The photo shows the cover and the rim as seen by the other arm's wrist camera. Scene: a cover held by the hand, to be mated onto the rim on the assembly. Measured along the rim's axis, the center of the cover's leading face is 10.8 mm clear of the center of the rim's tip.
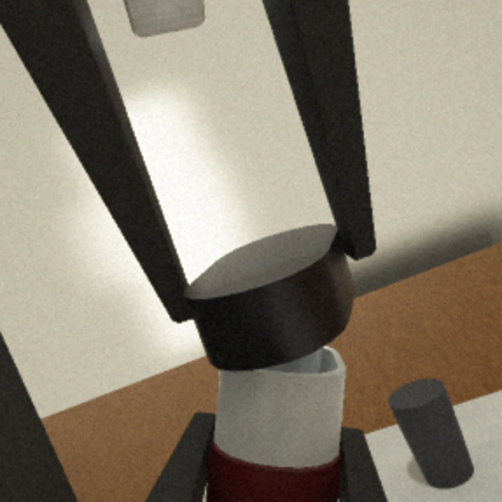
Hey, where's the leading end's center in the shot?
x=286, y=318
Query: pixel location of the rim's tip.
x=283, y=353
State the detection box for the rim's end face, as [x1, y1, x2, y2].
[221, 337, 345, 376]
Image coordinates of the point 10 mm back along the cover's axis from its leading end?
x=274, y=283
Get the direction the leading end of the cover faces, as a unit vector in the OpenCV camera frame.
[0.31, 0.93, 0.20]
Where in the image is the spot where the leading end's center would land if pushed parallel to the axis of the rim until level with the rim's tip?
x=282, y=359
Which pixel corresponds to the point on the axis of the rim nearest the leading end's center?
x=287, y=315
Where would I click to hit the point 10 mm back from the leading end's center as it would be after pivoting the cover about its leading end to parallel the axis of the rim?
x=289, y=280
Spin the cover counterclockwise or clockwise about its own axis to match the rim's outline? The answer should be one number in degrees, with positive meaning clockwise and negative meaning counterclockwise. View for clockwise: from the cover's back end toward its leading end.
-14
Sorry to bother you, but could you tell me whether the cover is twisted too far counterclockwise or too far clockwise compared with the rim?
Clockwise
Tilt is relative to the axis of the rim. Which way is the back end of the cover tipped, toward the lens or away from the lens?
Toward the lens
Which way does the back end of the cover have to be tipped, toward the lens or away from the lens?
Away from the lens
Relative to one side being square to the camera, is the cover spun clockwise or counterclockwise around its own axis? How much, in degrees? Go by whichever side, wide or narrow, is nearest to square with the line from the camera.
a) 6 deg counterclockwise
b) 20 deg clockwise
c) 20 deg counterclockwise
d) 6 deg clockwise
b
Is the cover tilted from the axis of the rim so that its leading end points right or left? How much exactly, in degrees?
22 deg right
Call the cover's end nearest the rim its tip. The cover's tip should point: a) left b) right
a
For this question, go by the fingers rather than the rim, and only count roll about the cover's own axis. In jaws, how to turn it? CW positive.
-23°
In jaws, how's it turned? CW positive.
+23°
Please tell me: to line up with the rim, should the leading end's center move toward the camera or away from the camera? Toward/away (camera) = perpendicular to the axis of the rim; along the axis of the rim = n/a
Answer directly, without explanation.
Away
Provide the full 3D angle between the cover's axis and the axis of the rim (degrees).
26
